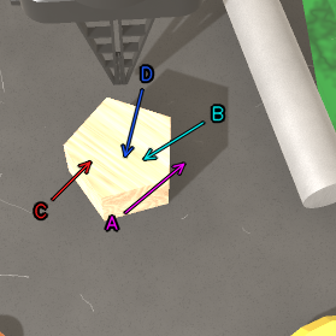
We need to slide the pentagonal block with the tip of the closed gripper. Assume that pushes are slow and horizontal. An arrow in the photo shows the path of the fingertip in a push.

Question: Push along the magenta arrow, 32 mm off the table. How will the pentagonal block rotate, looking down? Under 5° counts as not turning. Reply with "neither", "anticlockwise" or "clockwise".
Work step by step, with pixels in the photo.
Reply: The push goes from [125, 212] to [183, 164].
In the photo, it goes mostly right.
The center of mass is at [123, 159]. Projected to the push's height, it's at [122, 153].
The push's line passes below the center of mass.
Pushing right, below the center of mass, turns it counterclockwise.
Answer: anticlockwise
